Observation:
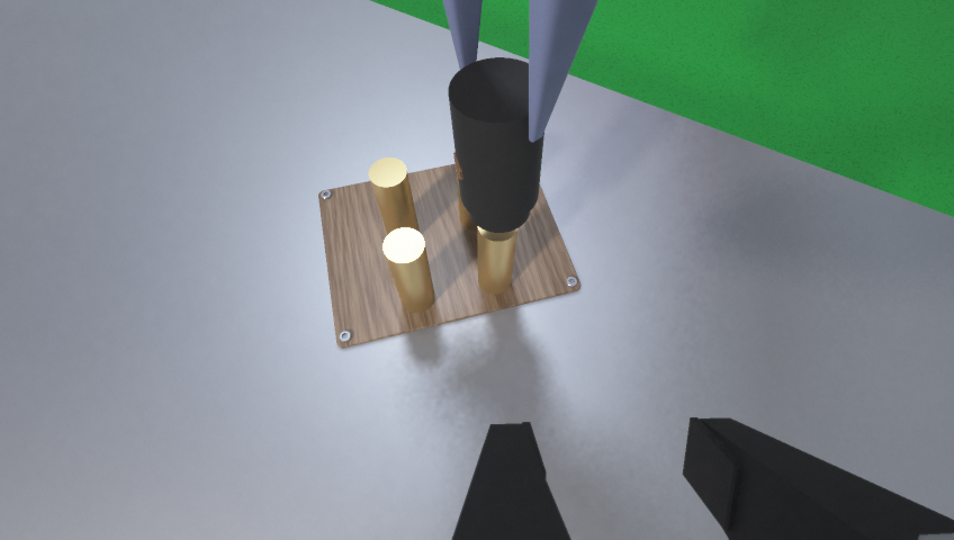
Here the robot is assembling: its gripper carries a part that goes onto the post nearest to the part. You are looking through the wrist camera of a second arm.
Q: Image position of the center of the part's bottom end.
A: (499, 208)
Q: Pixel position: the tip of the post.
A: (497, 224)
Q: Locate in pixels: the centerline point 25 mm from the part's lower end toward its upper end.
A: (499, 168)
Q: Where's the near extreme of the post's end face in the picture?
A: (496, 241)
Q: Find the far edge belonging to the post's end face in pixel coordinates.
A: (498, 207)
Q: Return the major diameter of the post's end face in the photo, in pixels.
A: 41
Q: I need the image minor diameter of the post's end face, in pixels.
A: 34
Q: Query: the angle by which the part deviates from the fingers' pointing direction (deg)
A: 4
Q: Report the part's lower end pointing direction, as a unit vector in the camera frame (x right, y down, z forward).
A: [0.04, 0.53, 0.85]
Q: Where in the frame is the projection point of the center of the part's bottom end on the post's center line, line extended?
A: (499, 199)
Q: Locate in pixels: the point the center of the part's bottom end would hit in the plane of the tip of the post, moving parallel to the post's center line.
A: (498, 232)
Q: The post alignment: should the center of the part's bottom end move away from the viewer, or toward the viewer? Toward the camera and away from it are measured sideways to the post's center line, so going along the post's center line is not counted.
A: away
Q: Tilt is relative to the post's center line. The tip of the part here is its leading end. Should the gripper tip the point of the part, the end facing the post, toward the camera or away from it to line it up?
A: Away from it
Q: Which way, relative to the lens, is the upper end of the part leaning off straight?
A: Away from the lens
